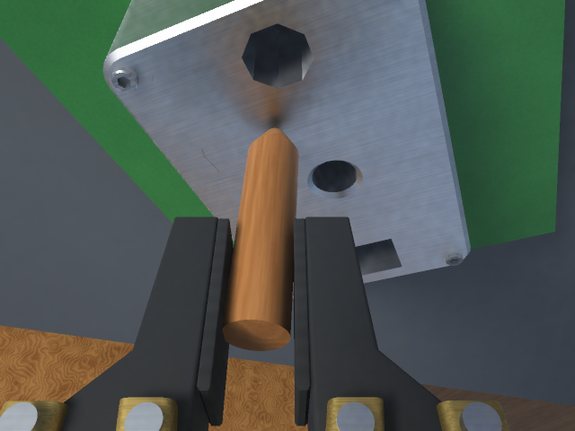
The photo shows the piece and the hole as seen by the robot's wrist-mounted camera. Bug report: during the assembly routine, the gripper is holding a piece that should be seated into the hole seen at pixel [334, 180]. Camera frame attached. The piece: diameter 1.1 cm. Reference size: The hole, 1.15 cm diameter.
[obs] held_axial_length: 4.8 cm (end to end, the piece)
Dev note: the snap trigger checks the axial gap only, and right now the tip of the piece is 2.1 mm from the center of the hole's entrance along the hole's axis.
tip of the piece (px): (275, 135)
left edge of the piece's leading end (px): (266, 135)
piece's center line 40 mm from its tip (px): (260, 290)
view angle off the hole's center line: 46 deg
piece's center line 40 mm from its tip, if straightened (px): (271, 290)
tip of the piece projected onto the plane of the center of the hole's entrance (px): (275, 129)
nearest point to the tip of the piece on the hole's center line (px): (335, 186)
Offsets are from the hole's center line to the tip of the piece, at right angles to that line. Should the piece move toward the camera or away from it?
away
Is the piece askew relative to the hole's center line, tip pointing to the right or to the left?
right
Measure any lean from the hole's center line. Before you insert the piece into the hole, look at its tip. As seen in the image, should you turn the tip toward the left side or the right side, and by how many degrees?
The left side, 3 degrees
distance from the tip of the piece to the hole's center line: 22 mm
